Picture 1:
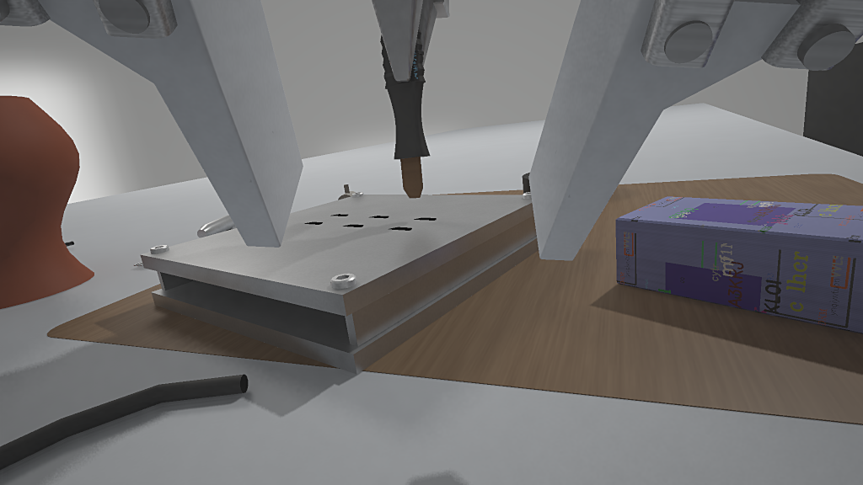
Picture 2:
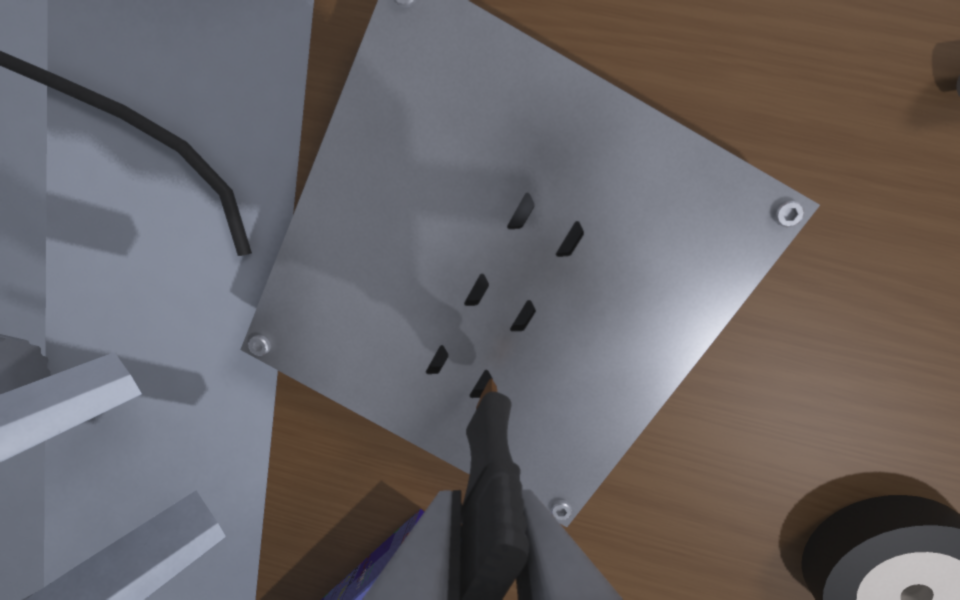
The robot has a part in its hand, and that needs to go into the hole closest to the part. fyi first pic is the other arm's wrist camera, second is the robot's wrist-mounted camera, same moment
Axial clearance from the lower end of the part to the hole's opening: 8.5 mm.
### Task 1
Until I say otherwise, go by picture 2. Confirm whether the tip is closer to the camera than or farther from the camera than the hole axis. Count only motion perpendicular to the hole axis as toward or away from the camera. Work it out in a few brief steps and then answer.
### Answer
Picture 2: tip at (487, 387), hole at (482, 385)
Picture 1: tip at (415, 198), hole at (426, 218)
Let g be the gap along the axis, d the offset away from picture 2's camera, and s the offset to the right in picture 2
s ≈ 1.7 mm
In picture 2 it looks 0.1 mm out along the axis: 0.47 g + 0.88 d - 0.01 s = 0.1
In picture 1 it looks 9.0 mm out along the axis: 0.98 g - 0.08 d + 0.19 s = 9.0
Solving: g = 8.5 mm, d = -4.4 mm
Final answer: Closer
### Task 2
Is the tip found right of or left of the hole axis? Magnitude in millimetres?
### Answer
Right, 1.7 mm
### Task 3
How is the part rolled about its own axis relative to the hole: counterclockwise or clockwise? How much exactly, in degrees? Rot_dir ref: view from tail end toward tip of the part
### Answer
Counterclockwise, 3 degrees
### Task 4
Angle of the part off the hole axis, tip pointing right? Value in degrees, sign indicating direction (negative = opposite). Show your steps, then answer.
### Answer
Tip at (487, 387)
50 mm back along its center line: (490, 515)
If it were straight, that would be at (458, 511)
The difference has a component of 32.0 px right
At about 5.32 px/mm, that's 32.0 / 5.32 = 6.0 mm
Its tail end leans asin(6.0 / 50) = 7° that way, so its tip points left
Final answer: -7
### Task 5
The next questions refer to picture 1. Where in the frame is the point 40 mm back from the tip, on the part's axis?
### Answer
(406, 97)
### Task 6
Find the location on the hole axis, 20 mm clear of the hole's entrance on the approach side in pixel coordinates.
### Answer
(420, 169)
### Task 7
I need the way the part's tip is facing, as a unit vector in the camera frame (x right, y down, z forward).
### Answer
[0.09, 0.99, 0.14]
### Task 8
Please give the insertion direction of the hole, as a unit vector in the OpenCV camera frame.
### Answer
[0.12, 0.96, 0.25]
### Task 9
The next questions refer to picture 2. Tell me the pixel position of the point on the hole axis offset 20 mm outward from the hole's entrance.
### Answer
(473, 420)
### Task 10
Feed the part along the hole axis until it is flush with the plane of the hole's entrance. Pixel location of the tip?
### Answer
(490, 374)
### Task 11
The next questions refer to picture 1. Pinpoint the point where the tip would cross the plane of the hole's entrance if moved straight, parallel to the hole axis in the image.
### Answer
(418, 218)
